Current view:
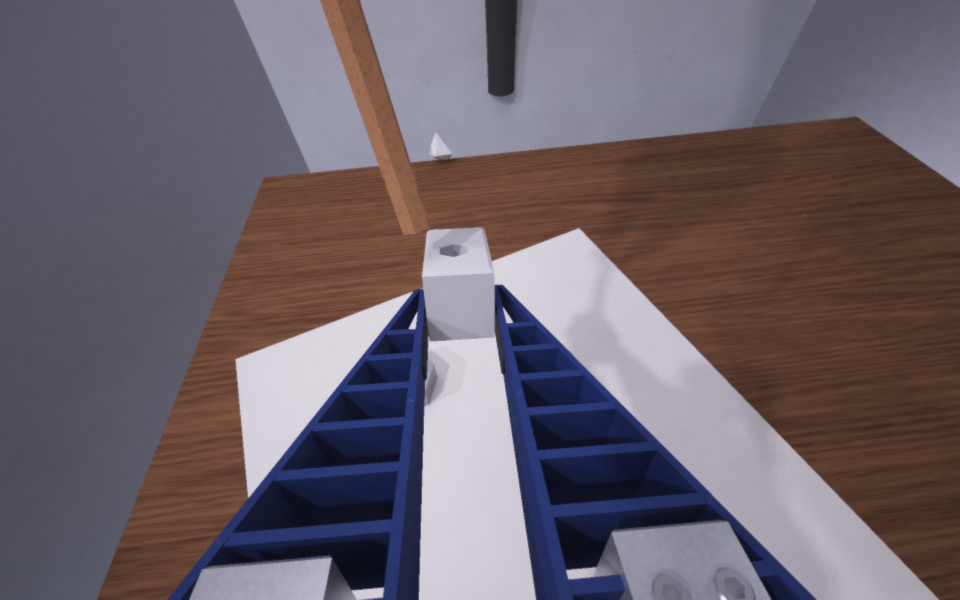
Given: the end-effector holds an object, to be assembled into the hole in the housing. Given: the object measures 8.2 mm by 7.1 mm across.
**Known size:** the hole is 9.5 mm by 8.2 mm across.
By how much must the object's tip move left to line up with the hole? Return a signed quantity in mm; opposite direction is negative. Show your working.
Tip at (416, 228), hole at (453, 249)
Gap along the axis ≈ 9.2 mm
Pushed straight in, it lands at (420, 259)
Its miss has a component of 34.1 px left
Scale that way ≈ 3.49 px/mm
Offset = 34.1 / 3.49 = 9.8 mm
So: -9.8
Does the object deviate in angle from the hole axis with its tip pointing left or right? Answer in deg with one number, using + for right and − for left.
12
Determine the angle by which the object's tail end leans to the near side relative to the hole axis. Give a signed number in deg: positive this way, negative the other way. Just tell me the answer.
-2
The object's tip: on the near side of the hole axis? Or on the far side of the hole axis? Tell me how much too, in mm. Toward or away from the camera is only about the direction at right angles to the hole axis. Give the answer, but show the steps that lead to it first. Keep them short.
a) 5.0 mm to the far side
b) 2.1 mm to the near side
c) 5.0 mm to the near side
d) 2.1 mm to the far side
Tip at (416, 228), hole at (453, 249)
Gap along the axis ≈ 9.2 mm
Pushed straight in, it lands at (420, 259)
Its miss has a component of 7.3 px to the near side
Scale that way ≈ 1.47 px/mm
Offset = 7.3 / 1.47 = 5.0 mm
So: c
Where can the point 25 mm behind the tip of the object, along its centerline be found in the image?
(383, 130)
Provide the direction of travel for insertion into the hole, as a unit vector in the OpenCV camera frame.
[0.02, 0.85, 0.53]
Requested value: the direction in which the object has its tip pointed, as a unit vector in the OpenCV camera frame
[0.23, 0.83, 0.51]
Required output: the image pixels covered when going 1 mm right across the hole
3.4
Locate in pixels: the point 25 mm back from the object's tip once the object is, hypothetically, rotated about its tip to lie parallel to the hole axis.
(405, 128)
